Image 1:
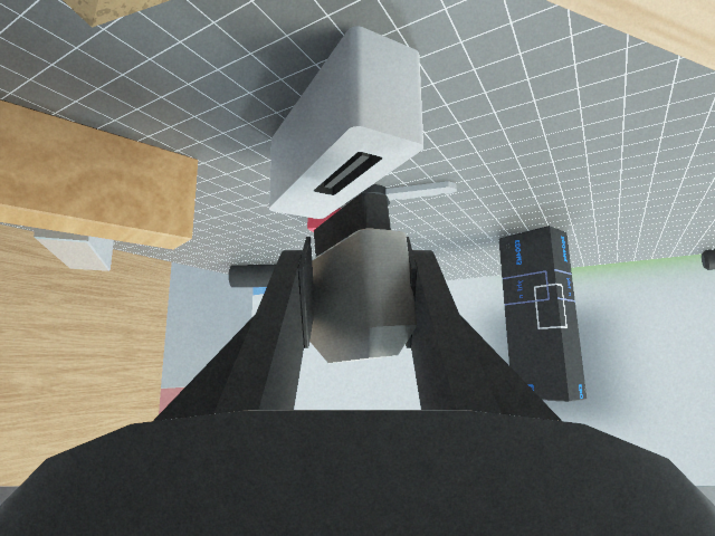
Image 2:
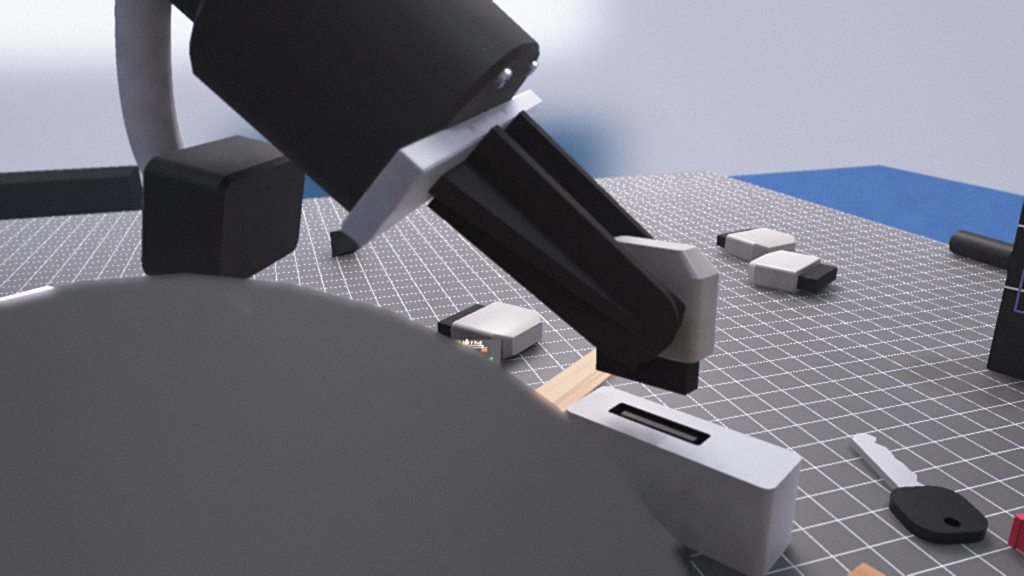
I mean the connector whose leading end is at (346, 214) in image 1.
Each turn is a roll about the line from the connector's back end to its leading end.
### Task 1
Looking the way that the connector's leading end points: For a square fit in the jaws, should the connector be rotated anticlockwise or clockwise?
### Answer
Anticlockwise

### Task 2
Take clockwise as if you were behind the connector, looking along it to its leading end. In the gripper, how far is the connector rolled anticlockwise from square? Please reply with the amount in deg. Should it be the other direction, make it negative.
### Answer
-30

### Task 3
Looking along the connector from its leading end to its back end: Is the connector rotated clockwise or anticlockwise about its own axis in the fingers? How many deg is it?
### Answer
30 deg anticlockwise
